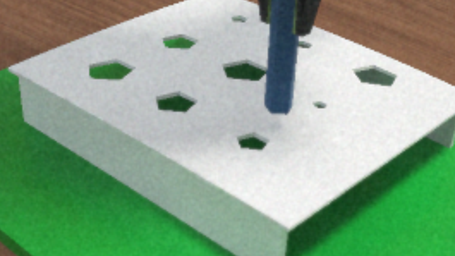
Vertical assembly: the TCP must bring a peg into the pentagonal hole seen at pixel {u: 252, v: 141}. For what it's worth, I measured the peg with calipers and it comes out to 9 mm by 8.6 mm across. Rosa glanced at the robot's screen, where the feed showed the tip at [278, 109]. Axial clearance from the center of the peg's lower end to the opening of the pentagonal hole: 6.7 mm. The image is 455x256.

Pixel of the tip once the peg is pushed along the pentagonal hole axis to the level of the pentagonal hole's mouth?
[276, 127]
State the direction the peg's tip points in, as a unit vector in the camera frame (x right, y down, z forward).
[-0.03, 0.72, 0.70]
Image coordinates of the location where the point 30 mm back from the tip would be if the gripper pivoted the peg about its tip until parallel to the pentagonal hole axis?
[286, 22]
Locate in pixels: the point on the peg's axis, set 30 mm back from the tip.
[285, 21]
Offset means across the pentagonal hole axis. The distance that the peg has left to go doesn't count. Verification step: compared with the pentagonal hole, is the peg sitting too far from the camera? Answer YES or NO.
YES
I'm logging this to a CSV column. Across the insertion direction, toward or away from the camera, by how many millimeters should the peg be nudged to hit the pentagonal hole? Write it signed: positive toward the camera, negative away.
9.8
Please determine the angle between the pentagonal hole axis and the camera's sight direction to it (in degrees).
58 degrees
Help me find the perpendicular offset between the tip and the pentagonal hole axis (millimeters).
12.1 mm
